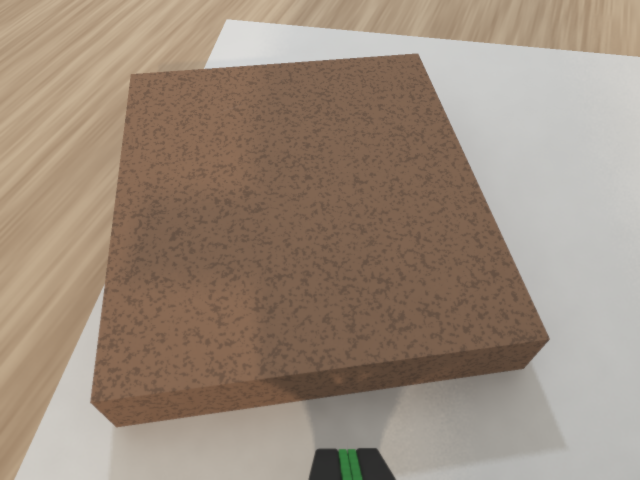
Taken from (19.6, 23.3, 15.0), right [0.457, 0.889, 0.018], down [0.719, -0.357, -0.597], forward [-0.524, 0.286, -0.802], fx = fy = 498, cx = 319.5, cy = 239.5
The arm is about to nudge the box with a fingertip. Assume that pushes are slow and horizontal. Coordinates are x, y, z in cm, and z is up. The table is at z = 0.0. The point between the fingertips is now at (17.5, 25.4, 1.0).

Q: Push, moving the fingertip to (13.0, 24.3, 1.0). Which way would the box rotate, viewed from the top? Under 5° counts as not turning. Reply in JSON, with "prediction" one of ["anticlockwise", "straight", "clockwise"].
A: {"prediction": "clockwise"}
